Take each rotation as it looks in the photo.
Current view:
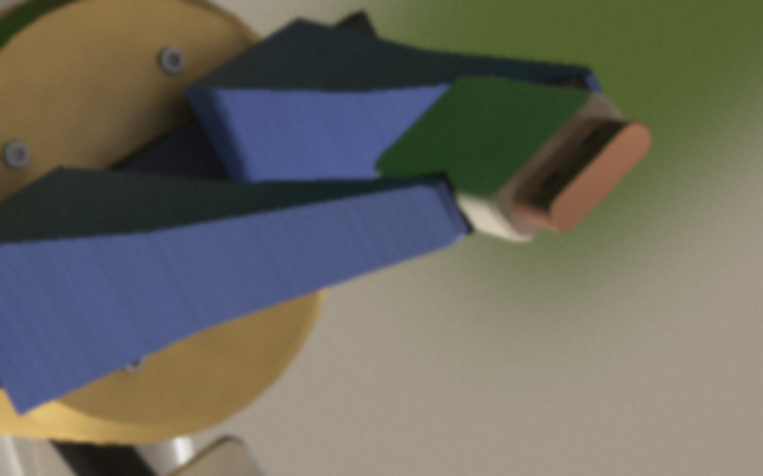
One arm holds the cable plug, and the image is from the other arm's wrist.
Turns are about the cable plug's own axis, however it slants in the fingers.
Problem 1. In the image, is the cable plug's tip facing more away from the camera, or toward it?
Toward
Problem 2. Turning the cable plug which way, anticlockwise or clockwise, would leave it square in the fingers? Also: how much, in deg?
Clockwise, 15.3°
